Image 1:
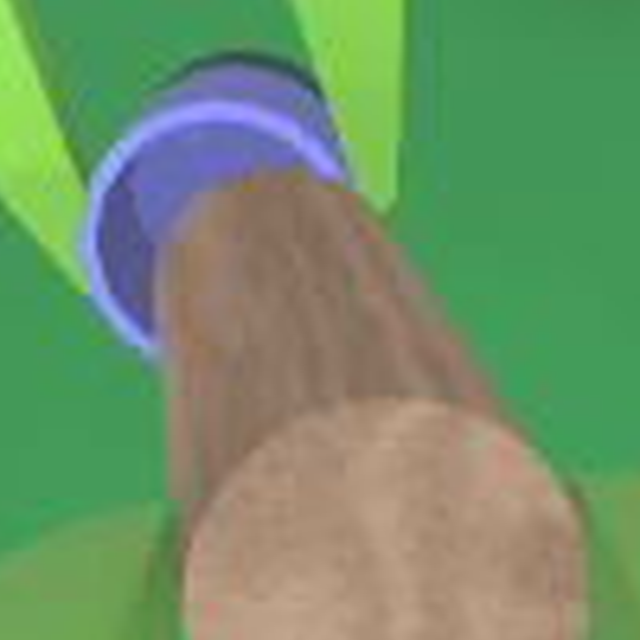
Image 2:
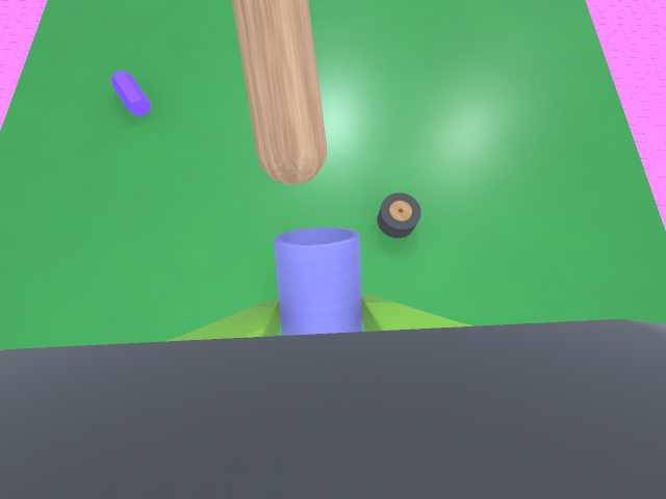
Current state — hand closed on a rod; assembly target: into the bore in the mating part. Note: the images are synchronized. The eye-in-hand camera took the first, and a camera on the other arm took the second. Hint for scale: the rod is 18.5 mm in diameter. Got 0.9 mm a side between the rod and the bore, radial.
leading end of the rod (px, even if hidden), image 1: (270, 264)
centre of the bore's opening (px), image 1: (218, 239)
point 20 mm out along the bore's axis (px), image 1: (205, 280)
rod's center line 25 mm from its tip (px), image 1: (295, 334)
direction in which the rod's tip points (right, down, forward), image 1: [-0.14, -0.15, 0.98]
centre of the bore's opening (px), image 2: (316, 235)
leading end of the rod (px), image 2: (296, 184)
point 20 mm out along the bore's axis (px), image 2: (312, 160)
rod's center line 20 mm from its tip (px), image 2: (285, 106)
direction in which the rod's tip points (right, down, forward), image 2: [0.13, 0.97, 0.19]
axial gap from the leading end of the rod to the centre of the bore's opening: 14 mm
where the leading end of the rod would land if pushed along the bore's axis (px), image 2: (300, 235)
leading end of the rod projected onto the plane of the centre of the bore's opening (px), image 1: (274, 236)

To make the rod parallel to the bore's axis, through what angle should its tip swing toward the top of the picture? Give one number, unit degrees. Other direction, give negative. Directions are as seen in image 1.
-2

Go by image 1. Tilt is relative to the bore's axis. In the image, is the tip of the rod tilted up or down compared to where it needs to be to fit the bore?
up

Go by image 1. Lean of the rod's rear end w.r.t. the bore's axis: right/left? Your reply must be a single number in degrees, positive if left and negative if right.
-5

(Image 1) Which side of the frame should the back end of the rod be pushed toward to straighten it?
Left
